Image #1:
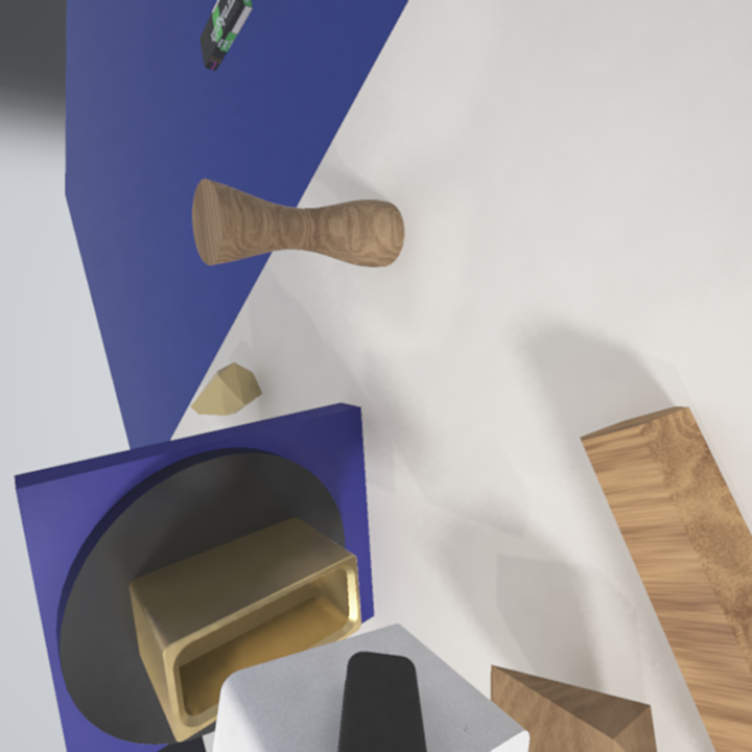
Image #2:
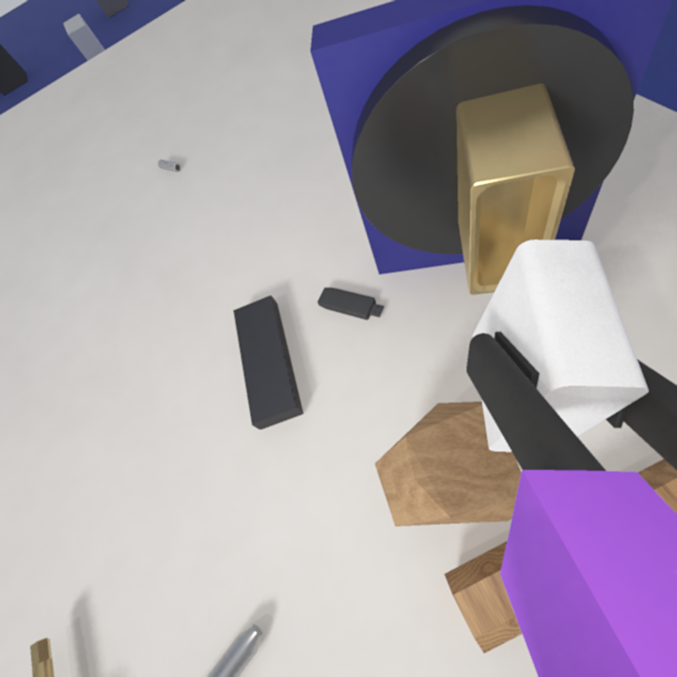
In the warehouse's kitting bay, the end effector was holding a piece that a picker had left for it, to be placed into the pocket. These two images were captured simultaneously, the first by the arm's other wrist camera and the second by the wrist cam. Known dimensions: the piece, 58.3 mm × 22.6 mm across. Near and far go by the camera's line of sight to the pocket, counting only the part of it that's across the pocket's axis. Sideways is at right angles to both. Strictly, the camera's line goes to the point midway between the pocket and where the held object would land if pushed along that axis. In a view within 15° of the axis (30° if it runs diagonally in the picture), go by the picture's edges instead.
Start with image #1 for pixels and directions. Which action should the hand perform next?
Swing the piece's tail end 3° to the right, pivoting on its leading end. Twist it 14° anticlockwise, as seen from its tail end. Then slide it straight in.
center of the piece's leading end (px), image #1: [321, 683]
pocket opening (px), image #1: [278, 637]
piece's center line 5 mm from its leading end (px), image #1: [330, 695]
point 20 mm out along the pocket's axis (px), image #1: [311, 674]
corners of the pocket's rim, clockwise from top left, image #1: [178, 654], [349, 566], [353, 625], [188, 726]
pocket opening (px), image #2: [511, 244]
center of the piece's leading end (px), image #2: [523, 298]
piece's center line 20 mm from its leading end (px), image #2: [535, 347]
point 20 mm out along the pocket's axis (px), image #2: [521, 287]
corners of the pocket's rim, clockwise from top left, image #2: [482, 191], [561, 177], [533, 283], [477, 290]
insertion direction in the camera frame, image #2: [0.02, -0.89, 0.46]
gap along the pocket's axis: 0.0247 m
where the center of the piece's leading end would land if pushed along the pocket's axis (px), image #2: [511, 244]
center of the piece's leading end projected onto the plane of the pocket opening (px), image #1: [279, 636]
